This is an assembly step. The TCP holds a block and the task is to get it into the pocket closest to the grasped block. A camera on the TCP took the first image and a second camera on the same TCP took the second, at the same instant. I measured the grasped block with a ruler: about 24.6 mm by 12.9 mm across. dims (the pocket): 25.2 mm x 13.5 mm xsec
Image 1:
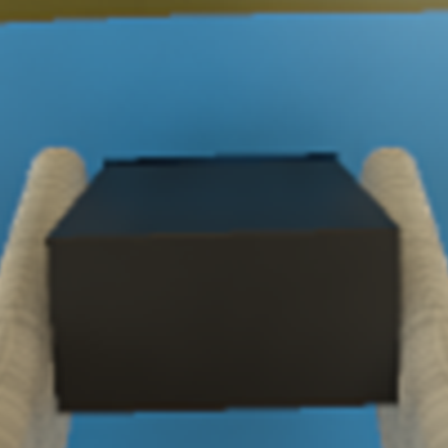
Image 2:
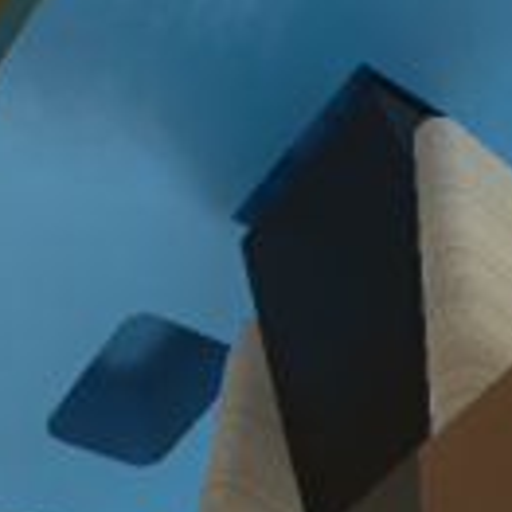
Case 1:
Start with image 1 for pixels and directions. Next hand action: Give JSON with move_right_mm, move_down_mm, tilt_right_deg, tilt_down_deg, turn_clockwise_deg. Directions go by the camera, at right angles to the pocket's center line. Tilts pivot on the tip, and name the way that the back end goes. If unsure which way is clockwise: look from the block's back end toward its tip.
{"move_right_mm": 0.1, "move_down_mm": 0.0, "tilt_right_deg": 0, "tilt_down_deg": 0, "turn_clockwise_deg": 0}
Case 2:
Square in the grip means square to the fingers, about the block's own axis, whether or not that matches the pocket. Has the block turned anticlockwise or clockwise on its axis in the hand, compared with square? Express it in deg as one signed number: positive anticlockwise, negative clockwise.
1.5
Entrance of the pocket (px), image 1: (222, 217)
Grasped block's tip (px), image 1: (221, 224)
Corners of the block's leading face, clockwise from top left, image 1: (101, 166), (338, 160), (339, 281), (107, 287)
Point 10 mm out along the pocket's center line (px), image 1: (222, 233)
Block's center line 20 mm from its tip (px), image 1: (223, 260)
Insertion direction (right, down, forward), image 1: [0.00, -0.19, 0.98]
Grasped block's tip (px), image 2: (346, 187)
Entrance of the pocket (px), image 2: (337, 167)
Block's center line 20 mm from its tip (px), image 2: (388, 302)
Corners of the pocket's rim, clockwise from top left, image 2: (362, 61), (447, 116), (316, 261), (230, 219)
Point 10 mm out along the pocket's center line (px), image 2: (356, 217)
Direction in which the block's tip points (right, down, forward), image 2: [-0.24, -0.66, 0.71]
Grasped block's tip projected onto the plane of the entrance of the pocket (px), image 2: (338, 166)
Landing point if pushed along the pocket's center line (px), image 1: (221, 218)
